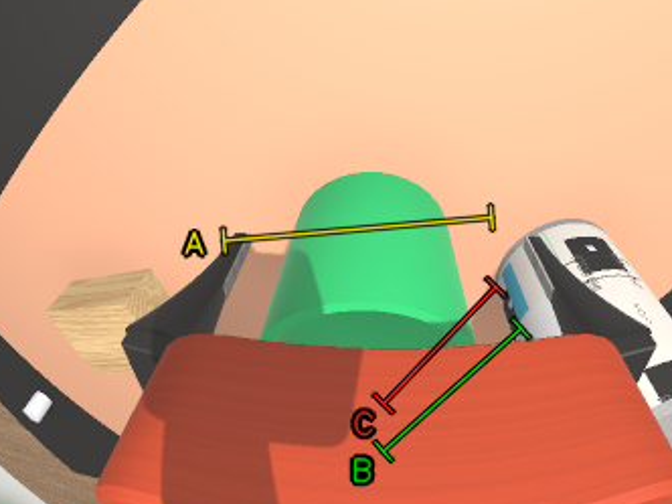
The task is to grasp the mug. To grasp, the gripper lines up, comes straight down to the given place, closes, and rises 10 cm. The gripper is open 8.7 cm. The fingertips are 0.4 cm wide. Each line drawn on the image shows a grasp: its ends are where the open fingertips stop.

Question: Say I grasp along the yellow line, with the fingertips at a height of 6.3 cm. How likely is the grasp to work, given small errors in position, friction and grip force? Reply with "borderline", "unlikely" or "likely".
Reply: unlikely
